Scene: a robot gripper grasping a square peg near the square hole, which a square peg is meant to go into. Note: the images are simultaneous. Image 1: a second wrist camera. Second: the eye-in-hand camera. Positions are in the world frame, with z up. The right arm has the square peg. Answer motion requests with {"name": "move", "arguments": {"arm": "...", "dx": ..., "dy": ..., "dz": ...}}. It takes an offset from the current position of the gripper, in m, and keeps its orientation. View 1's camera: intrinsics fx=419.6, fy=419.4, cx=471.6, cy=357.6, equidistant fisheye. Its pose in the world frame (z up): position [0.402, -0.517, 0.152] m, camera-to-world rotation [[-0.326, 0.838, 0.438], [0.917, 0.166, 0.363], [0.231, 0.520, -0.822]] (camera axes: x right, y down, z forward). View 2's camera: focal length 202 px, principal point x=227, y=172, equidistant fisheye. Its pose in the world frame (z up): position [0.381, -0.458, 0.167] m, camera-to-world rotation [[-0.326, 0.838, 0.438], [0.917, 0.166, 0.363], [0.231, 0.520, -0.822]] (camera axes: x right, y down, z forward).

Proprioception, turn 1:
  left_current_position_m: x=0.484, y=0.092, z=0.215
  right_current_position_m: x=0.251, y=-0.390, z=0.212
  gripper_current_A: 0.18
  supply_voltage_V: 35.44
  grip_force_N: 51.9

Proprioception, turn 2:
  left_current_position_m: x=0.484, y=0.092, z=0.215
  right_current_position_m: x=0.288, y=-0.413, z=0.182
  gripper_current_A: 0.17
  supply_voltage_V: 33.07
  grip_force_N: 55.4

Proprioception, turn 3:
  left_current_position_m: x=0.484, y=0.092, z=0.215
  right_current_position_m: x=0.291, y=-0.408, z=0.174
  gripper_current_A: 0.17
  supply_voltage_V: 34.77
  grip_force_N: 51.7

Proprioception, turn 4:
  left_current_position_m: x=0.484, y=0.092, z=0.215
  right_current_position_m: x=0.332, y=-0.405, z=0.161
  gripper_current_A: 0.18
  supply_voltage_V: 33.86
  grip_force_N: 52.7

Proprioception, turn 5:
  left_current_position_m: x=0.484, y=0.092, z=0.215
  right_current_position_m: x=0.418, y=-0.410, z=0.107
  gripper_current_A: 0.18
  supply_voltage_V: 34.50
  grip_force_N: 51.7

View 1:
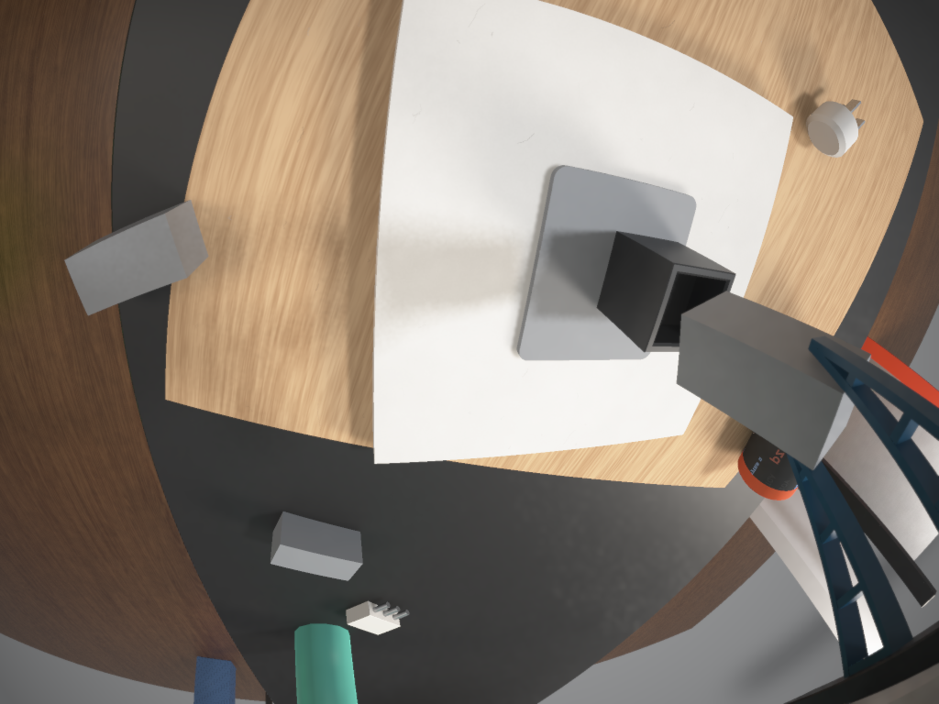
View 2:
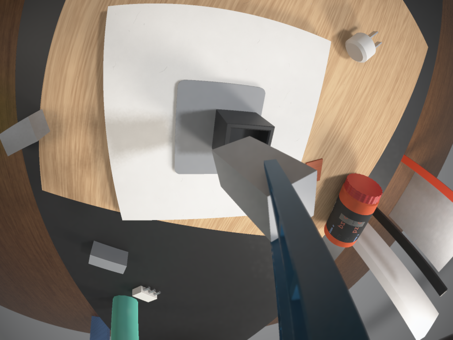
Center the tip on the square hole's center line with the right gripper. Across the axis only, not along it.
{"name": "move", "arguments": {"arm": "right", "dx": -0.002, "dy": 0.015, "dz": 0.000}}

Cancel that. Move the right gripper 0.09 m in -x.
{"name": "move", "arguments": {"arm": "right", "dx": -0.090, "dy": 0.000, "dz": 0.000}}
